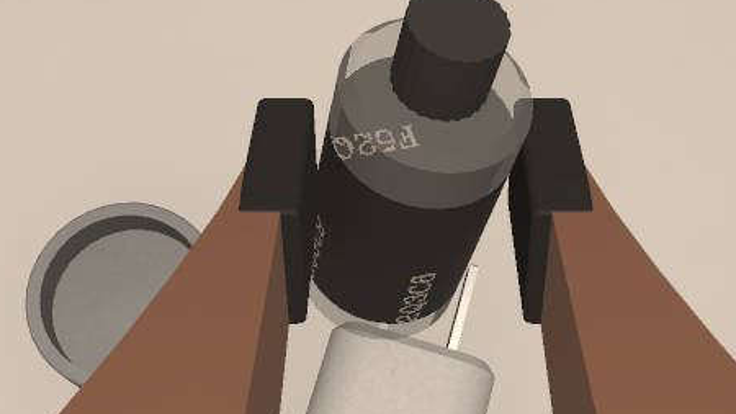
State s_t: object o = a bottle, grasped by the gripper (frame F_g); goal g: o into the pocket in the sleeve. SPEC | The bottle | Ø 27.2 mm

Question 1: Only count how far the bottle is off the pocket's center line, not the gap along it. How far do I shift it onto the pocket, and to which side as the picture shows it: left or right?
44 mm to the left

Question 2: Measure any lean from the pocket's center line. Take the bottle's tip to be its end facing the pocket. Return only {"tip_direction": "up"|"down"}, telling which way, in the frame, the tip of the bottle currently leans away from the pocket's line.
{"tip_direction": "down"}

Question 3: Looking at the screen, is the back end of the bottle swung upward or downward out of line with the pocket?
upward

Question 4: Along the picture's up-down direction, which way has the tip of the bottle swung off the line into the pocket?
Downward

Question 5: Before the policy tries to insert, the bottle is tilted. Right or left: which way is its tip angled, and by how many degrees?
Left, 6 degrees

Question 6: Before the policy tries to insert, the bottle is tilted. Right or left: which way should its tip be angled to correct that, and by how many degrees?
Right, 6 degrees

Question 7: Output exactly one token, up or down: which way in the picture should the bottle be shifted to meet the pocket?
down
